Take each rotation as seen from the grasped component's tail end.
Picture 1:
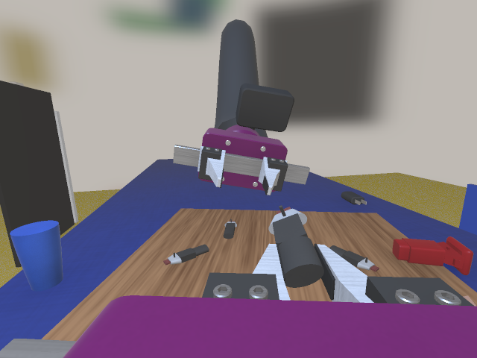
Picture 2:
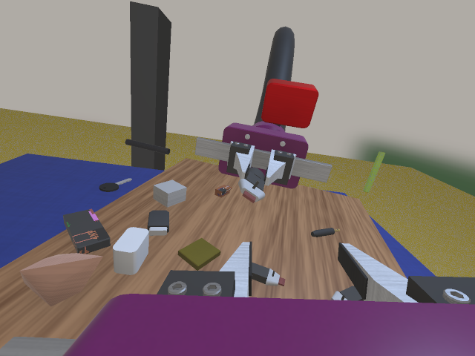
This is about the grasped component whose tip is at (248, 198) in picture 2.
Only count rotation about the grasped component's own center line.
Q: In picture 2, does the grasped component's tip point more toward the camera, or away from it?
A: Toward

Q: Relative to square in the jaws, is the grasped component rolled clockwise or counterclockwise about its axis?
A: Counterclockwise

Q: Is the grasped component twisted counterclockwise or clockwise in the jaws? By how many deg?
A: 23 degrees counterclockwise
